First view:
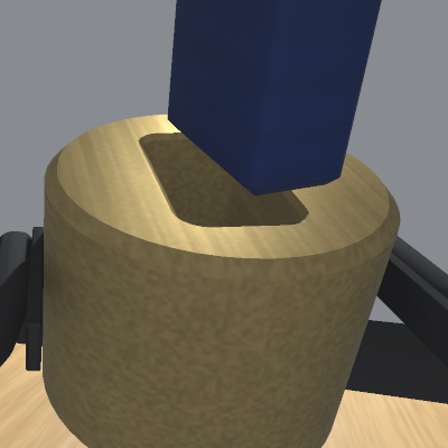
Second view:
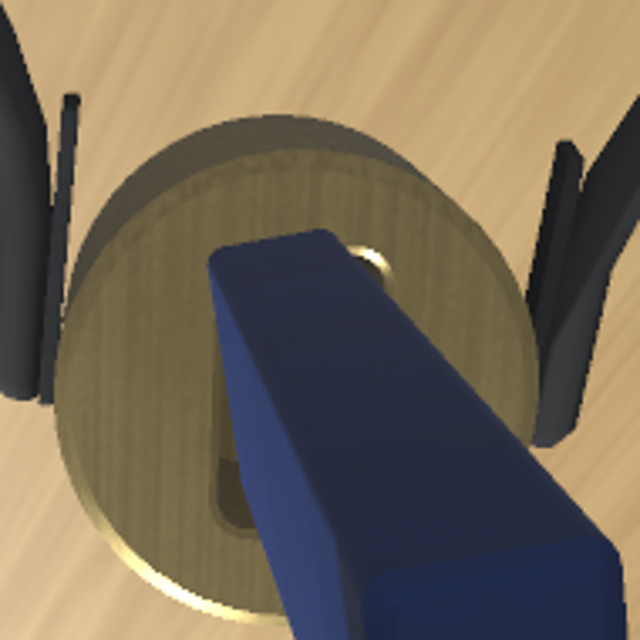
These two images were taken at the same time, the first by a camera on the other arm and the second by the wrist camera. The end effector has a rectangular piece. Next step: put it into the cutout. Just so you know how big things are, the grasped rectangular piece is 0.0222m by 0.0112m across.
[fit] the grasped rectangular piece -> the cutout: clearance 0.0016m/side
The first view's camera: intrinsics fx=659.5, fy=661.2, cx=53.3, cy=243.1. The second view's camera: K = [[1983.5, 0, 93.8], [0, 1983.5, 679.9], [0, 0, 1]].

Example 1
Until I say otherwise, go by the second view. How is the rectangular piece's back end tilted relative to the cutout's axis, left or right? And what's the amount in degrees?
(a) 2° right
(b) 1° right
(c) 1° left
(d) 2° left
a

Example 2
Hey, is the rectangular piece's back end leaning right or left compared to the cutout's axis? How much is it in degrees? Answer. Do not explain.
2° right

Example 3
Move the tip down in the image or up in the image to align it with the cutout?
down

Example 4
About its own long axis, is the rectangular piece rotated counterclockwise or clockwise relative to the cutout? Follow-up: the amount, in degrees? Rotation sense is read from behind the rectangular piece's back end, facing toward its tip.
11° counterclockwise

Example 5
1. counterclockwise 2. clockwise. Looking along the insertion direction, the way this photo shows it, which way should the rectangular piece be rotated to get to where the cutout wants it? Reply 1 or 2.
2
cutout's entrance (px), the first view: (215, 173)
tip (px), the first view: (244, 153)
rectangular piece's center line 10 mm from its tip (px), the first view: (256, 69)
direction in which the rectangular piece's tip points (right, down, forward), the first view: [0.02, 0.85, 0.53]
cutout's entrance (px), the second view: (300, 397)
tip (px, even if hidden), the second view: (287, 362)
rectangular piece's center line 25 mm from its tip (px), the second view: (324, 431)
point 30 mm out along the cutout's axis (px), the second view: (332, 486)
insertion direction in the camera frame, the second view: [0.02, -0.36, 0.93]
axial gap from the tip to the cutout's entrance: 4 mm
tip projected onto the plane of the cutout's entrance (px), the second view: (283, 352)
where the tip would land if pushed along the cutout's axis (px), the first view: (238, 187)

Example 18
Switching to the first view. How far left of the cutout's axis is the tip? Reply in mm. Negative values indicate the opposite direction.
-3
